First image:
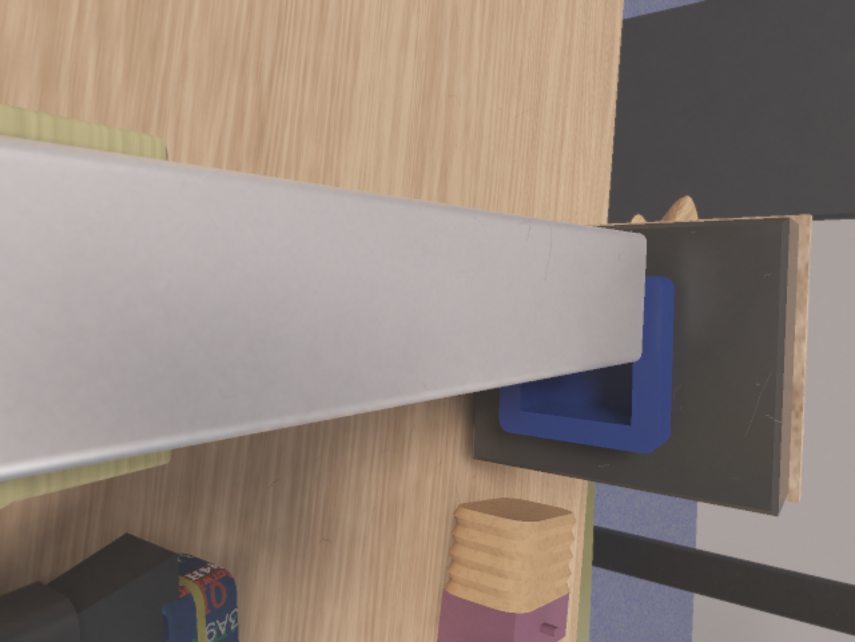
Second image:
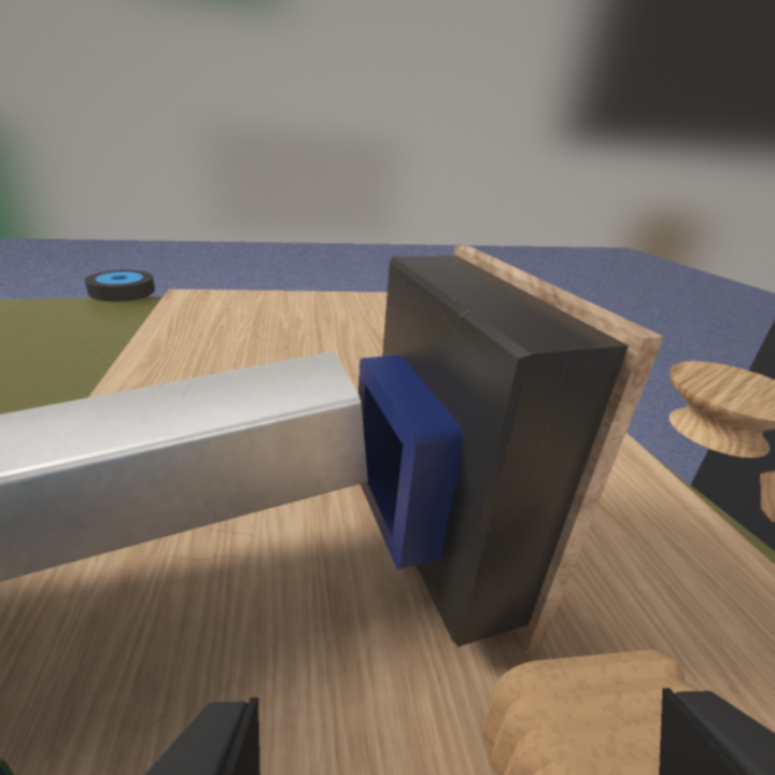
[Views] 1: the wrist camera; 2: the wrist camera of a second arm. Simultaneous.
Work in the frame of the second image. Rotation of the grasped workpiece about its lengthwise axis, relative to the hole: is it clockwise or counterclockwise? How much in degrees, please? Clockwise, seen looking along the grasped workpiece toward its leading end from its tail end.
1° clockwise

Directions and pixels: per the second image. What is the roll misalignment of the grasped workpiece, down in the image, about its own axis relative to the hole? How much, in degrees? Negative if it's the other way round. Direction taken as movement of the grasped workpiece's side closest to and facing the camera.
1

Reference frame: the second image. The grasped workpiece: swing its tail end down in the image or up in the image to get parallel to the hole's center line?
up

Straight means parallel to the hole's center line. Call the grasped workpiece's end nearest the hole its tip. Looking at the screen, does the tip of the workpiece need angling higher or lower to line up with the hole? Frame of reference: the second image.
Lower

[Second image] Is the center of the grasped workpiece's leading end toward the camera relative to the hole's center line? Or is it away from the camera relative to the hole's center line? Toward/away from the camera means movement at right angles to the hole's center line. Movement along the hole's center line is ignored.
away

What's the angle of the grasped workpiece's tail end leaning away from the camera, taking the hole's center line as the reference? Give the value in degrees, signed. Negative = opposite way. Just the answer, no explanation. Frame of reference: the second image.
5

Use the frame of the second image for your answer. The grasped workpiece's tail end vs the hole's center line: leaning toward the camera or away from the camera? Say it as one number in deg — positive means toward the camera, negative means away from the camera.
-5
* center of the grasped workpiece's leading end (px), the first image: (585, 295)
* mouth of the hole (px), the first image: (573, 359)
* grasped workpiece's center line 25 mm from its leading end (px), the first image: (529, 296)
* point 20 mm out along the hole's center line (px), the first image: (540, 367)
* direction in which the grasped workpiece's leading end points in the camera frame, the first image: [0.67, -0.03, 0.74]
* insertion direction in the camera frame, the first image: [0.57, -0.04, 0.82]
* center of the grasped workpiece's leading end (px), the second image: (349, 414)
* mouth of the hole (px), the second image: (378, 457)
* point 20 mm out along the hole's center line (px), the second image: (305, 469)
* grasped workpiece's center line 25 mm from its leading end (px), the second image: (264, 434)
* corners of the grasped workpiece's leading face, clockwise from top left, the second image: (333, 348), (360, 398), (367, 485), (342, 426)
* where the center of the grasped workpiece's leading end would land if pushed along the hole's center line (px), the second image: (361, 413)
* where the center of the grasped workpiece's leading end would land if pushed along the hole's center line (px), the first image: (591, 295)

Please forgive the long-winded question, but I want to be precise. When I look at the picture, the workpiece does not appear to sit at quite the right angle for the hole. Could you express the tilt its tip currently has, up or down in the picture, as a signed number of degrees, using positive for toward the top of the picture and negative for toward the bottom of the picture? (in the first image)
-2°

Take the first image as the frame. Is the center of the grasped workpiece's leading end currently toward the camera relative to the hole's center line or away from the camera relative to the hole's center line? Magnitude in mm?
7.2 mm toward
